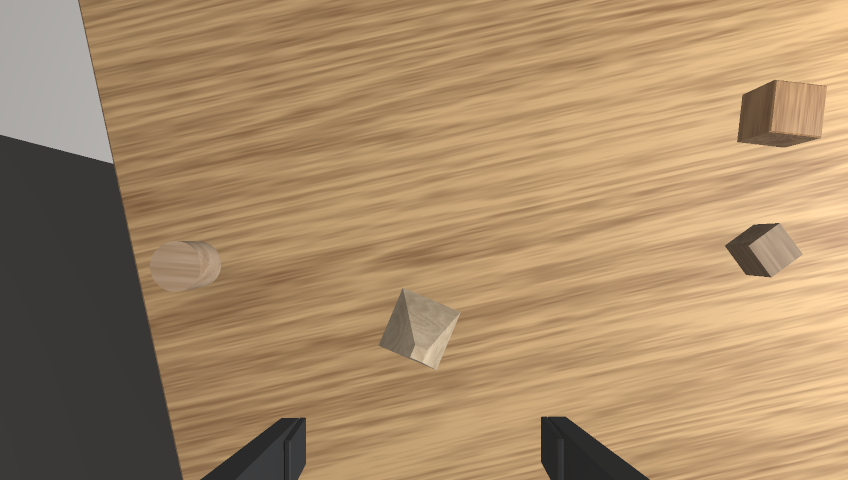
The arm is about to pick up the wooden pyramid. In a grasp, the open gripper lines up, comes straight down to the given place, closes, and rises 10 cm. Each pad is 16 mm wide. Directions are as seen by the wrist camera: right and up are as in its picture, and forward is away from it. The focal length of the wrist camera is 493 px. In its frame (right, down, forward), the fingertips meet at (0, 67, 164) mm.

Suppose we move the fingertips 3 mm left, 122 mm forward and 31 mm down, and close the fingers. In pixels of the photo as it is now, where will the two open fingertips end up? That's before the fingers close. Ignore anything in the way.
(351, 407) and (485, 406)

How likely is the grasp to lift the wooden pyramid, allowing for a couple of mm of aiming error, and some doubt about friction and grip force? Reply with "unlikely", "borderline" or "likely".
unlikely
